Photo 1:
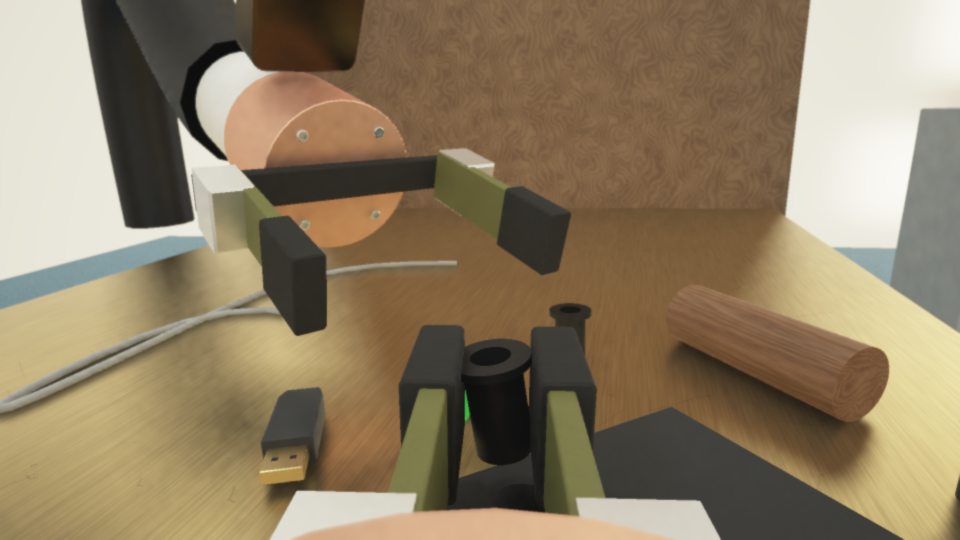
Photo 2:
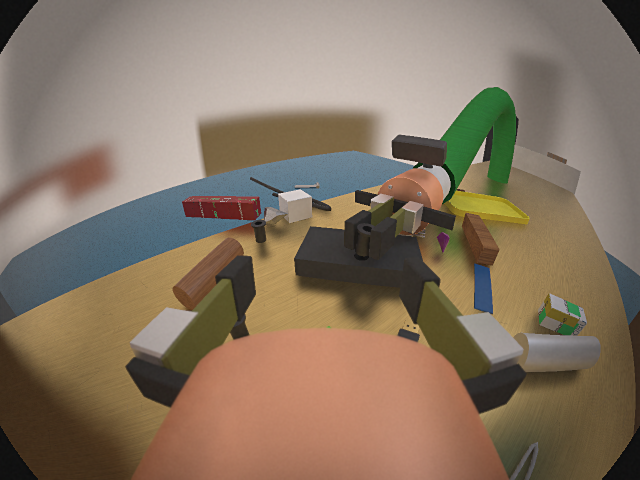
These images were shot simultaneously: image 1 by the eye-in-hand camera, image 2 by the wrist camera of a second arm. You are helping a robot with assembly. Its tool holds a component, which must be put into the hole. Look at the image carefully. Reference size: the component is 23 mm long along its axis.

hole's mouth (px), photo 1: [522, 502]
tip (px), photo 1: [504, 447]
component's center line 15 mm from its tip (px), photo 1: [495, 388]
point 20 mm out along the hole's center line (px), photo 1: [520, 422]
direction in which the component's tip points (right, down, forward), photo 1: [0.15, 0.94, 0.30]
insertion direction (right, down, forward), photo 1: [0.04, 0.96, 0.28]
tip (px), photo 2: [362, 251]
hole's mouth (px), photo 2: [361, 256]
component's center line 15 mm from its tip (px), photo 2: [365, 236]
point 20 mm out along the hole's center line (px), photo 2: [363, 237]
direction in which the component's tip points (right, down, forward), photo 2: [-0.10, 0.82, 0.56]
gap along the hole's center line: 10.0 mm
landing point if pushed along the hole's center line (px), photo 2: [361, 260]
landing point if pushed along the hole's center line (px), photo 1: [505, 485]
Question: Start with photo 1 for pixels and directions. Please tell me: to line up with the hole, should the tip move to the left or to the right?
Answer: right
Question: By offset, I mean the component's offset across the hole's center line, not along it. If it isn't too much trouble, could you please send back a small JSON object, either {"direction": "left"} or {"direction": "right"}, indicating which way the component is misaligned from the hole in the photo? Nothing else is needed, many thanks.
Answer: {"direction": "left"}
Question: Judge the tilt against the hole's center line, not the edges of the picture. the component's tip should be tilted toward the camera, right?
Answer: yes
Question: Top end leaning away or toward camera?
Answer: toward
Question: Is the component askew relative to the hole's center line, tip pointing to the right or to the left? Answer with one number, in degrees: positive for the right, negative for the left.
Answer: +6
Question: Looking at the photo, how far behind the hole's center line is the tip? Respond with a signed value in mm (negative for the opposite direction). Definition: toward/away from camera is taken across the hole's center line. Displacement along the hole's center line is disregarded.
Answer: +6.2
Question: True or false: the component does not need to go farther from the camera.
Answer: True
